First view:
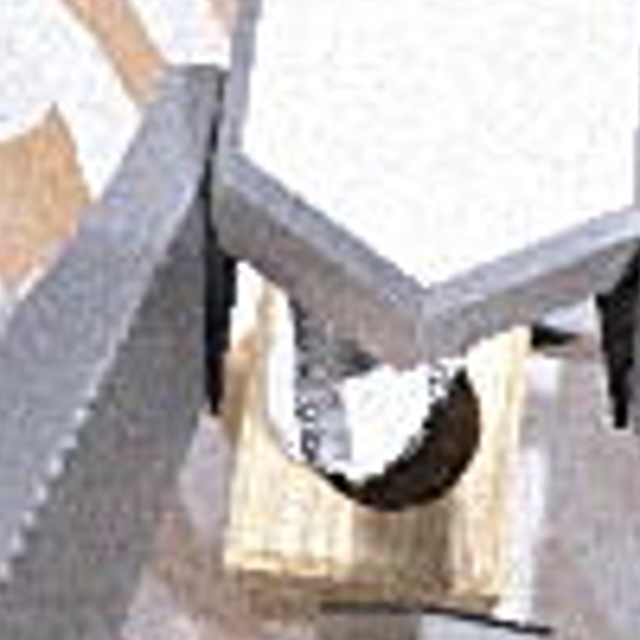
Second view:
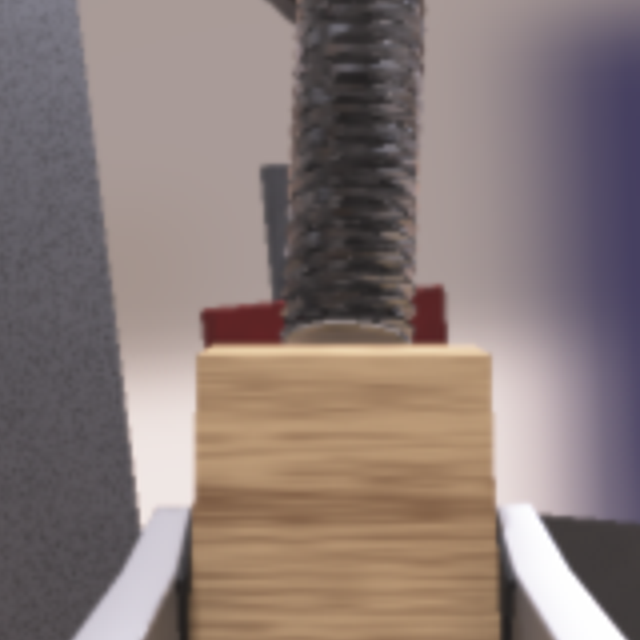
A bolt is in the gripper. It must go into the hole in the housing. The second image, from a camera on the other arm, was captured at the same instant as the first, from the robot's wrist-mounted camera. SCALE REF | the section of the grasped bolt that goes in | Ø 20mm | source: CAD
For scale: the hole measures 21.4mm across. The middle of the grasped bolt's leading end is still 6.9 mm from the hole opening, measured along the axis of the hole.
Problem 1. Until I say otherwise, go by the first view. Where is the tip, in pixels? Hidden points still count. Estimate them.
[353, 394]

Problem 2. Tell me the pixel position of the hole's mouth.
[392, 420]

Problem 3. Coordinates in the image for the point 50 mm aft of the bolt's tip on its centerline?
[389, 272]

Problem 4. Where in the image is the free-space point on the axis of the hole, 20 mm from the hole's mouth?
[394, 387]

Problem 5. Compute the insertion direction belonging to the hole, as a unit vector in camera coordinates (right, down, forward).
[-0.01, 0.25, 0.97]

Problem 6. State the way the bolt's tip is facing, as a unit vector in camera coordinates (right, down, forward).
[-0.08, 0.29, 0.95]

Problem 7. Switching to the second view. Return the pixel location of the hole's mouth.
[338, 383]

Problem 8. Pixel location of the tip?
[346, 350]

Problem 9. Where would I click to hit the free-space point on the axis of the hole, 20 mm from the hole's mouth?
[338, 253]

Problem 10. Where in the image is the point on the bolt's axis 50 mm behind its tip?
[359, 36]

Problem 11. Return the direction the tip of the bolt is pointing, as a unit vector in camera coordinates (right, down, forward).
[-0.04, 0.99, -0.16]

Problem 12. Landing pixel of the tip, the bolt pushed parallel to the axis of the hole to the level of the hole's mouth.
[347, 395]

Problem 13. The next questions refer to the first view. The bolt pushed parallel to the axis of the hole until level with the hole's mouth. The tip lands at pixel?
[353, 405]

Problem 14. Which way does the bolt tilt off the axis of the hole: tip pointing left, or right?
left

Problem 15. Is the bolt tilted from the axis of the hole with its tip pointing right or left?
left

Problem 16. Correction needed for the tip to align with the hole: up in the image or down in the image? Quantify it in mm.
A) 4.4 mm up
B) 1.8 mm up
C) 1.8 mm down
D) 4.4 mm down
C

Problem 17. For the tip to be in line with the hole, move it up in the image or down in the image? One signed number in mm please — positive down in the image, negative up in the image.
1.8

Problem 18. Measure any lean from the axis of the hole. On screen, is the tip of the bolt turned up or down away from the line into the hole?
down

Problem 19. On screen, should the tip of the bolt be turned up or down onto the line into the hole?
up

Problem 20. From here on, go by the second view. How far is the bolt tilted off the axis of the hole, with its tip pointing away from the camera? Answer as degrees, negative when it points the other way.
4

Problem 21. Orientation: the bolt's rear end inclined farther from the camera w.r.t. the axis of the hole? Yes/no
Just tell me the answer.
no
